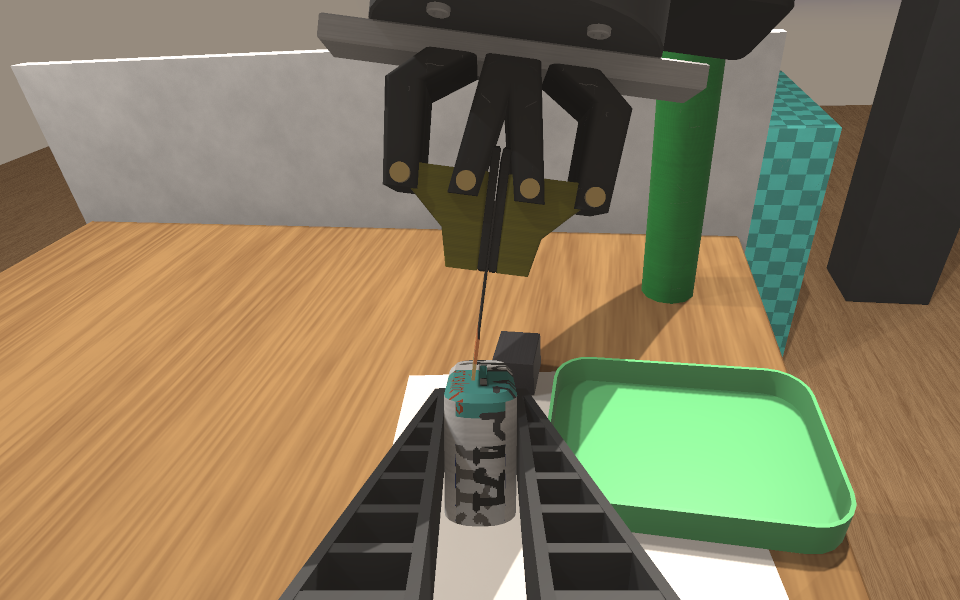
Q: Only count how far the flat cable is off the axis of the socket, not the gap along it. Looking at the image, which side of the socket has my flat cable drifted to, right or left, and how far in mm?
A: Left, 2.6 mm
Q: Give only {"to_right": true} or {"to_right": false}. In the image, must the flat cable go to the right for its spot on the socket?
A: {"to_right": true}
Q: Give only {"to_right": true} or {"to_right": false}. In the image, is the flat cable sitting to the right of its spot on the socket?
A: {"to_right": false}
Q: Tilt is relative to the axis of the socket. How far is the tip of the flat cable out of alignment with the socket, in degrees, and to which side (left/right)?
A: 7 degrees, left
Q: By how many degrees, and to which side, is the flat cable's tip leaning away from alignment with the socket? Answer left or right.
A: 7 degrees, left
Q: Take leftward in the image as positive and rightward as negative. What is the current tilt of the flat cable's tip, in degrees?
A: 7°
